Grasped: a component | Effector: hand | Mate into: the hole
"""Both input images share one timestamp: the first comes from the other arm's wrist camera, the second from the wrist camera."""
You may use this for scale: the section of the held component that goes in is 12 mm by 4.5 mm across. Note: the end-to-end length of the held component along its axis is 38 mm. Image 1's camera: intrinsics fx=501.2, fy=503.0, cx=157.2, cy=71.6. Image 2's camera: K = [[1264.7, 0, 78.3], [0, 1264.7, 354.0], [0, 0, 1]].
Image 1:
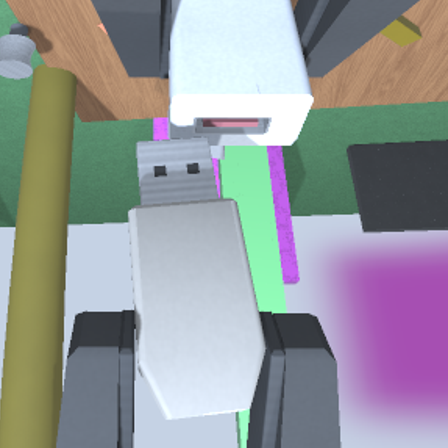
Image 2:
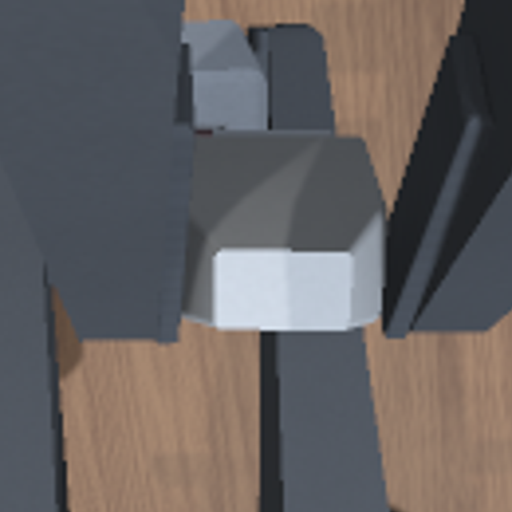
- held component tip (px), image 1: (171, 144)
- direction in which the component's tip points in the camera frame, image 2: [0.12, -0.42, 0.90]
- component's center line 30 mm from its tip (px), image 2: (279, 254)
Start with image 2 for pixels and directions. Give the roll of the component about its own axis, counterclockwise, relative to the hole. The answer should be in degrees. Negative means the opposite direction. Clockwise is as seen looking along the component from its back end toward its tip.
-2
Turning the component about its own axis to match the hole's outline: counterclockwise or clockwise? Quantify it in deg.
counterclockwise, 2°
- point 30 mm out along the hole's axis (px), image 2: (185, 258)
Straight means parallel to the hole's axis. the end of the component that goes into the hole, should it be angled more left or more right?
left
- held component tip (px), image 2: (271, 151)
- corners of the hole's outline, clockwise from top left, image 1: (196, 118), (269, 118), (264, 132), (194, 132)
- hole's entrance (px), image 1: (231, 125)
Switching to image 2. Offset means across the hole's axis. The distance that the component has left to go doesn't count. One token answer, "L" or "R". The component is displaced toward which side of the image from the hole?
R
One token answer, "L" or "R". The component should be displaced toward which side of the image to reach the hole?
L
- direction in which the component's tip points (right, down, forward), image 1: [-0.10, -0.80, 0.59]
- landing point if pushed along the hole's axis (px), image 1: (171, 127)
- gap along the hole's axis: 3.4 mm
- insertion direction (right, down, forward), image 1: [0.00, -0.79, 0.61]
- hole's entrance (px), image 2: (168, 152)
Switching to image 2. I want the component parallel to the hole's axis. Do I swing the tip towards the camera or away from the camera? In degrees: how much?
towards, 3°
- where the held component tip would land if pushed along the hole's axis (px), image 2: (267, 141)
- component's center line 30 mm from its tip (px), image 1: (197, 343)
